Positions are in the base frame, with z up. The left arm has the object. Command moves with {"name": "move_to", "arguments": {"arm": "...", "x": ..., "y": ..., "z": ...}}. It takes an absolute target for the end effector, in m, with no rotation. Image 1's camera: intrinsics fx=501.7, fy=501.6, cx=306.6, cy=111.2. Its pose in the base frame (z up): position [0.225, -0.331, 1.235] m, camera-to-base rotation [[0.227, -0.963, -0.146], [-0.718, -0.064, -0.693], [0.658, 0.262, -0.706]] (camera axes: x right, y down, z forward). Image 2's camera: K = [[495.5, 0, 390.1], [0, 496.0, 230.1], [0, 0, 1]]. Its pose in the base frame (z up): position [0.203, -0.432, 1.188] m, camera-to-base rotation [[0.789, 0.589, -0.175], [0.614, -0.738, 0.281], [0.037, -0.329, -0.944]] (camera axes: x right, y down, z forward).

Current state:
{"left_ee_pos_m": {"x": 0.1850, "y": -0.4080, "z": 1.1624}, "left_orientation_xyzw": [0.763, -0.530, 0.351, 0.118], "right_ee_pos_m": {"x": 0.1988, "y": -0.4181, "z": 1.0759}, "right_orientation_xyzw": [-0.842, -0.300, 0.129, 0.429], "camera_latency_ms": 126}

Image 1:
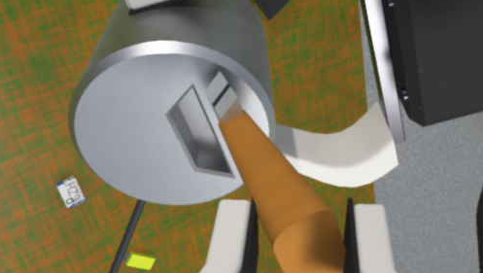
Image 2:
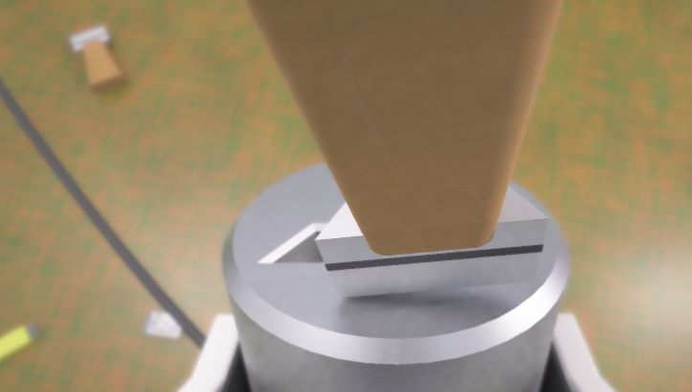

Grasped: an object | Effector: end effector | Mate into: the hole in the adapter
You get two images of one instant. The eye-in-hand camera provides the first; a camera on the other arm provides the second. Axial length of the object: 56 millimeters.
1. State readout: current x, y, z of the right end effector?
{"x": 0.1988, "y": -0.4181, "z": 1.0759}

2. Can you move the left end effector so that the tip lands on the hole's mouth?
{"name": "move_to", "arguments": {"arm": "left", "x": 0.1738, "y": -0.4070, "z": 1.1532}}
